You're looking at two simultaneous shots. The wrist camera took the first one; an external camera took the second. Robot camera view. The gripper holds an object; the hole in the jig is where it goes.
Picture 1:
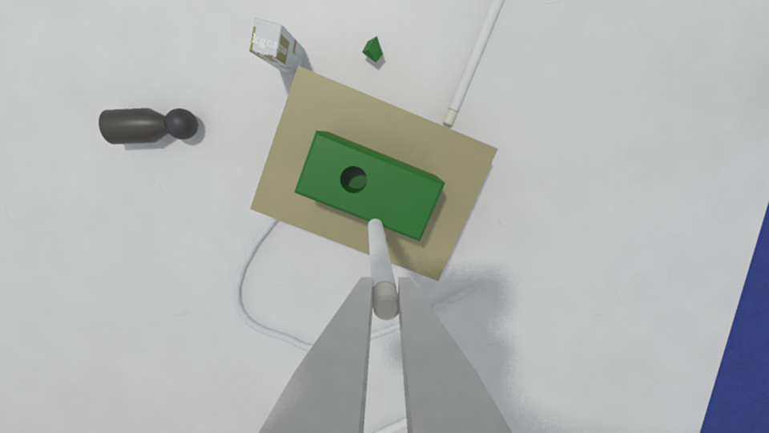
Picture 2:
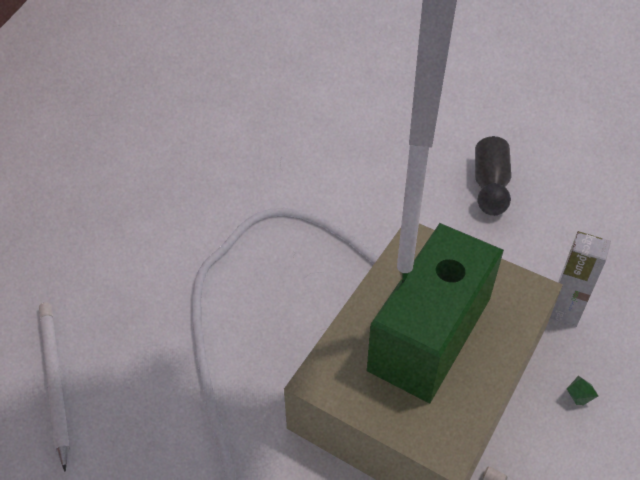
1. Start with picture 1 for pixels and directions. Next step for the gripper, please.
Swing the object's rear end 3 degrees left, pivoting on its leading end. Shift the object 12.1 mm left and 24.2 mm toward the top of the picture. Then push it straight in.
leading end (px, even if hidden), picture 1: (374, 220)
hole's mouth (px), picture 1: (353, 179)
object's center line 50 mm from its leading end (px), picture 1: (377, 243)
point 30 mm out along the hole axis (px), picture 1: (348, 186)
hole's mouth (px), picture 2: (450, 270)
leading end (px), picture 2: (403, 282)
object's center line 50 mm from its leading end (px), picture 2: (410, 222)
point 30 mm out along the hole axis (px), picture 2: (458, 233)
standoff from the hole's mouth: 0.2 mm
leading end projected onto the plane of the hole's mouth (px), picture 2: (403, 282)
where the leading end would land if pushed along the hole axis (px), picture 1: (374, 220)
